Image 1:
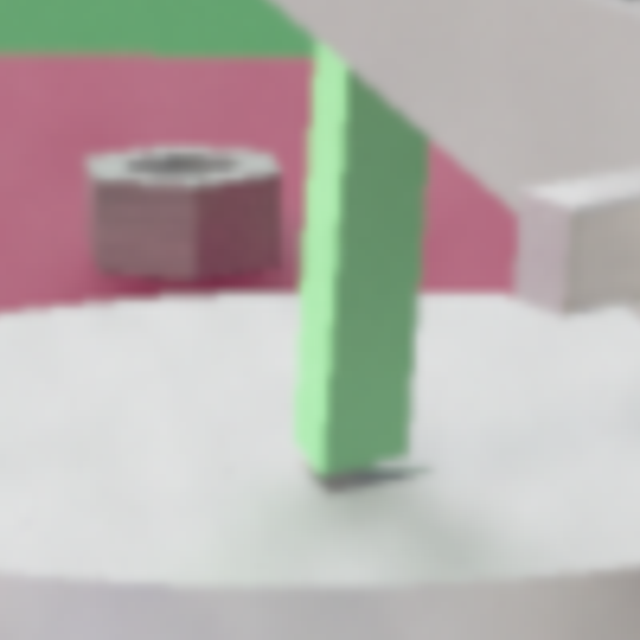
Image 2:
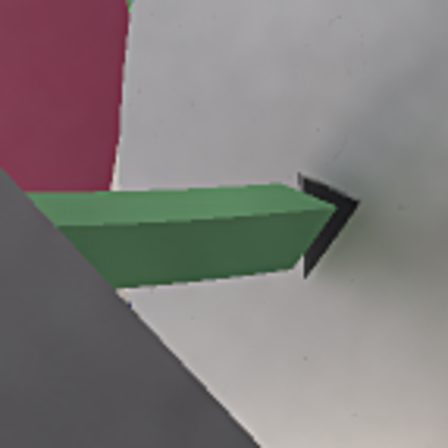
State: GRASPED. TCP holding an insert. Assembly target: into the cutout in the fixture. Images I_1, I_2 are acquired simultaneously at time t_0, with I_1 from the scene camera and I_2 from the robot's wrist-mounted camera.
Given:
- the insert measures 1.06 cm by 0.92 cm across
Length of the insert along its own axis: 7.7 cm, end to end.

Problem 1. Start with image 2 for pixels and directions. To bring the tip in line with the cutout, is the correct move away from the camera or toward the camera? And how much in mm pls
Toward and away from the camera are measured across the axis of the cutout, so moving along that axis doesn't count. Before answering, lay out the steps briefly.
Image 2: tip at [303, 220], cutout at [320, 217]
Image 1: tip at [341, 456], cutout at [355, 475]
Let g be the gap along the axis, d the offset away from image 2's camera, and s the offset downward in image 2
s ≈ 0.3 mm
In image 2 it looks 2.1 mm out along the axis: 0.78 g + 0.62 d = 2.1
In image 1 it looks -1.3 mm across the axis (right is positive): -1.0 d + 0.01 s = -1.3
Solving: g = 1.7 mm, d = 1.3 mm
Final answer: 1.3 mm toward
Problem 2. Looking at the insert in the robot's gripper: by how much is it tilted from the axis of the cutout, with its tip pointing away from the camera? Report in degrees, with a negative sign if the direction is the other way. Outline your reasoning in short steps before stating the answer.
Tip at [303, 220]
20 mm back along its center line: [161, 232]
If it were straight, that would be at [155, 217]
The difference has a component of 6.7 px toward the camera
At about 4.24 px/mm, that's 6.7 / 4.24 = 1.6 mm
Its back end leans asin(1.6 / 20) = 5° that way, so its tip points away from the camera
Final answer: +5
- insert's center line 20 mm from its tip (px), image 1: [355, 239]
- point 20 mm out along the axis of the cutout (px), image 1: [351, 252]
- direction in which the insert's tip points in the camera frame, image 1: [-0.11, 0.94, 0.33]
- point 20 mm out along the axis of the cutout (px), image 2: [175, 215]
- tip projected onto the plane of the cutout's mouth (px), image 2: [314, 220]
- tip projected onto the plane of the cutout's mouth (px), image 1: [341, 476]
